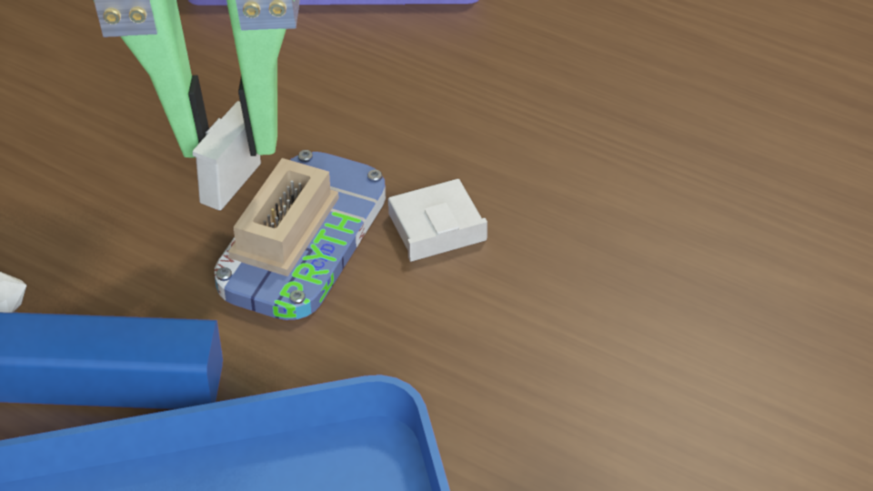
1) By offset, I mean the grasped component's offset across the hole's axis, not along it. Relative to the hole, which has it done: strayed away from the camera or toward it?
away
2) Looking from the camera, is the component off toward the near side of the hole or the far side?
Far side
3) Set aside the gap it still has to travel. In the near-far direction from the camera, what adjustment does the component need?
Move it nearer the camera.
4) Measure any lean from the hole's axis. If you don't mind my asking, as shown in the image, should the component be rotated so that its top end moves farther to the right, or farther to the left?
Its top end should move 3° farther to the left.
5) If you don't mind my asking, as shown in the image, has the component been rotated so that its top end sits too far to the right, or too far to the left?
Its top end sits 3° too far to the right.
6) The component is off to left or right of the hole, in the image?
Left
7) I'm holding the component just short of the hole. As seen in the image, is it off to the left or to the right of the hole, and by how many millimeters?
To the left, 16.8 mm
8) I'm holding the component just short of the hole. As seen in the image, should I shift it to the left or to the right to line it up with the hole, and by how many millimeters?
To the right, 16.8 mm
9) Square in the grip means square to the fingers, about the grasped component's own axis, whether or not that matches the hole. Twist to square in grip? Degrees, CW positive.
-25°
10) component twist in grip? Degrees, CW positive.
+25°
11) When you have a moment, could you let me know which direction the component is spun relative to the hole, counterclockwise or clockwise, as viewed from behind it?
Clockwise
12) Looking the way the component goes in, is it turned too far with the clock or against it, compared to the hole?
With it
